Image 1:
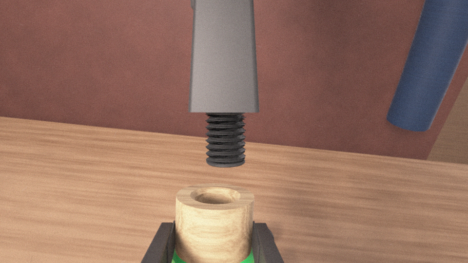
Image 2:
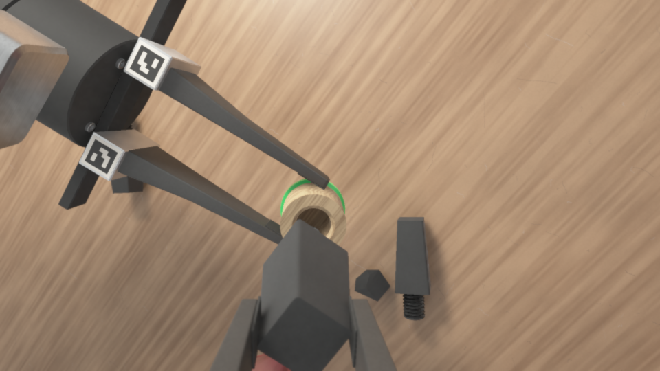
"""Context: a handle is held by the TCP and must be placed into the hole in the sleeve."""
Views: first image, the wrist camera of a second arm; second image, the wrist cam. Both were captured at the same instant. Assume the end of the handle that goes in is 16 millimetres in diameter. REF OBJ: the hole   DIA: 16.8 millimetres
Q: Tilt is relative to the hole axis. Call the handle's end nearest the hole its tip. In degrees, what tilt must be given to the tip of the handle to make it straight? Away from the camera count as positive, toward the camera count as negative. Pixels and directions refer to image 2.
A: -3°

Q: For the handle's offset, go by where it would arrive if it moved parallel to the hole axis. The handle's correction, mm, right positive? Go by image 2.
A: 4 mm

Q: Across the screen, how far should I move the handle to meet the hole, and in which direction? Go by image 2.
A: 4 mm to the right

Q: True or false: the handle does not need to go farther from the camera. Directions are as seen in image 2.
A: True

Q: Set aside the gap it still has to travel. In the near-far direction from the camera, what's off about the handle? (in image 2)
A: It's too far from the camera.
